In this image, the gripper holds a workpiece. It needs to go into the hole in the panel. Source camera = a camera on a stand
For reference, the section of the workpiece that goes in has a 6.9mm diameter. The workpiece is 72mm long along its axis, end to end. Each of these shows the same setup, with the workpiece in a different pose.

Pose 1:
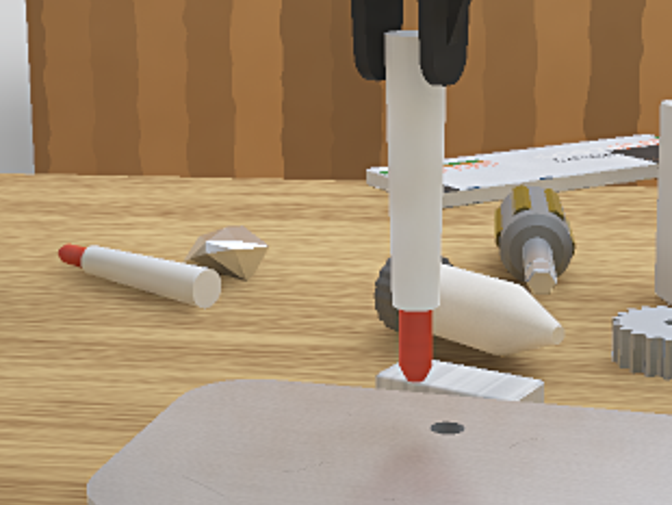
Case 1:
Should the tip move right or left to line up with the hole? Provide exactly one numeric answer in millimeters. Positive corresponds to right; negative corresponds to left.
+6.5
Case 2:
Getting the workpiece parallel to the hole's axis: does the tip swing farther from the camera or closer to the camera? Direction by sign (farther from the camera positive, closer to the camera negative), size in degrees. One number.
0.0
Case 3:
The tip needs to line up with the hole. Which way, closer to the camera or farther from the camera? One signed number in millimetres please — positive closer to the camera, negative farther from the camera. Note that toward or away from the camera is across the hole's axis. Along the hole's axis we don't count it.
+4.3
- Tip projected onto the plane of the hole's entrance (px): (415, 420)

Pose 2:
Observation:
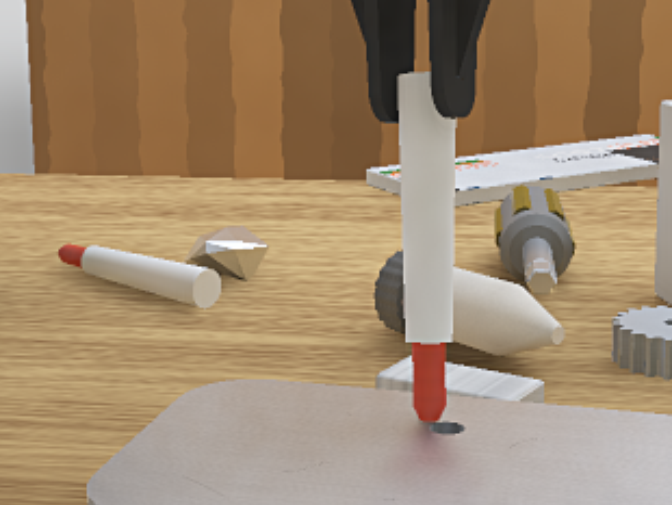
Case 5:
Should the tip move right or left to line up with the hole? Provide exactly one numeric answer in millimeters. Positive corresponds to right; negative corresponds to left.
+3.7
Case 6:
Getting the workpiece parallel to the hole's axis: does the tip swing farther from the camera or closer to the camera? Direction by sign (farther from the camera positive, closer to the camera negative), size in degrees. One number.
+15.7
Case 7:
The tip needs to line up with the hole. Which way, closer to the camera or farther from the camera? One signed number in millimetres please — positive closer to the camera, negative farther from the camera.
+2.4
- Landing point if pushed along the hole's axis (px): (429, 423)

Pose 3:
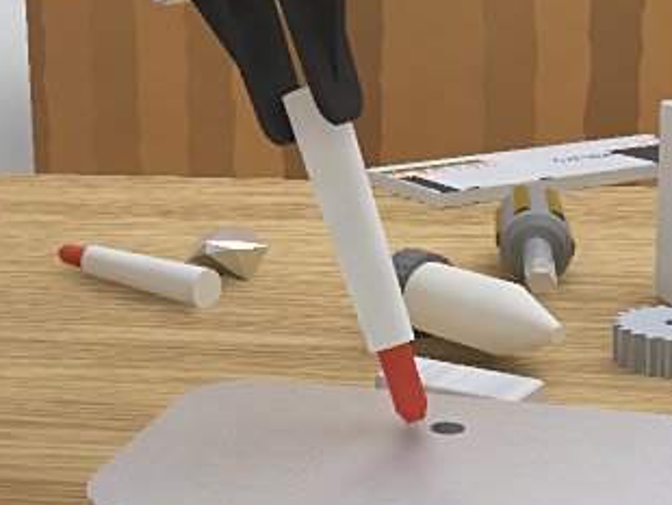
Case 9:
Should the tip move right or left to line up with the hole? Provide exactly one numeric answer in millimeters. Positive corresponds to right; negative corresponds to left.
+6.4
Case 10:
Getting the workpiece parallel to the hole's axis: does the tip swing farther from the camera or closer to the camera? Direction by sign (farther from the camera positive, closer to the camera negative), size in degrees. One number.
+13.0
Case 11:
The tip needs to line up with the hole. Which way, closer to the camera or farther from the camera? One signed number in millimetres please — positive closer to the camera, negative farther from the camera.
+0.1
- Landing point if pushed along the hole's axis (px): (416, 427)

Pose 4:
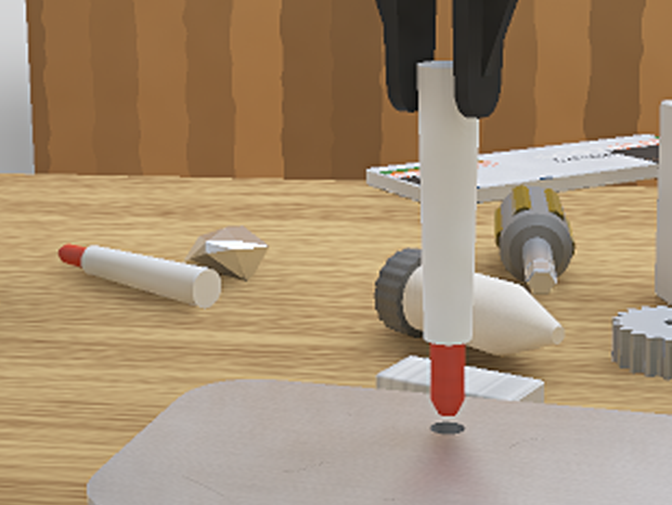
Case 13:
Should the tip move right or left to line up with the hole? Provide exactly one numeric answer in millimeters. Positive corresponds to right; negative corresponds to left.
0.0
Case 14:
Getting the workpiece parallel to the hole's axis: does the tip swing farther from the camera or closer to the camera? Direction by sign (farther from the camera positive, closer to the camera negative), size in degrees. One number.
0.0
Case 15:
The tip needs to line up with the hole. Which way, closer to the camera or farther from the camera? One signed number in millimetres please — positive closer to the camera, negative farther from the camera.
0.0
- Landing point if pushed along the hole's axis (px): (447, 428)

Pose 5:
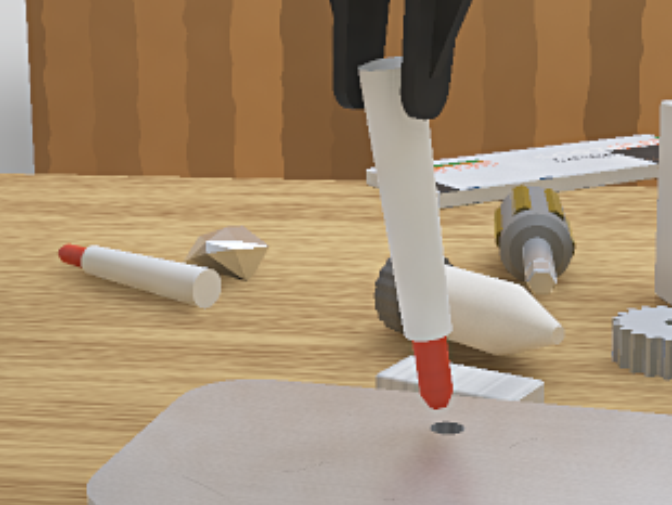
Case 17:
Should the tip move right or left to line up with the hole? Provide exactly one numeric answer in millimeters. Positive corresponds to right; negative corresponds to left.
+1.8
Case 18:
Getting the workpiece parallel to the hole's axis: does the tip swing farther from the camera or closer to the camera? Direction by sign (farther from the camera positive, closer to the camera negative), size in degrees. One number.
-3.8
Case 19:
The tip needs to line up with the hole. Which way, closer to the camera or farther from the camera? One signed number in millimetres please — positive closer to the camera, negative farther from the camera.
+0.2
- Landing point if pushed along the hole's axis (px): (438, 427)

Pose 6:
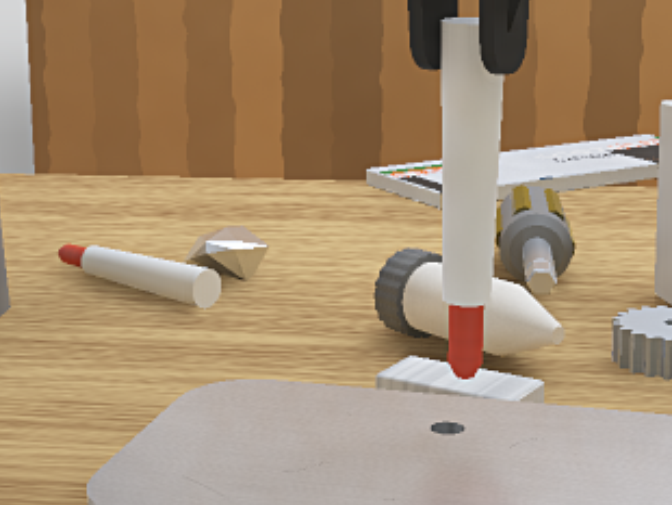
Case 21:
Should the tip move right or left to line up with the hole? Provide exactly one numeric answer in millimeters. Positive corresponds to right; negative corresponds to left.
-3.4
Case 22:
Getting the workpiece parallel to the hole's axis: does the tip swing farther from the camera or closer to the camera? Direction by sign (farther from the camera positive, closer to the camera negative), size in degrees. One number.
-1.0
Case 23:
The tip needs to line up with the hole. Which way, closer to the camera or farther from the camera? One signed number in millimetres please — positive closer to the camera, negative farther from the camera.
-1.7
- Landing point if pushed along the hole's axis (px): (464, 431)
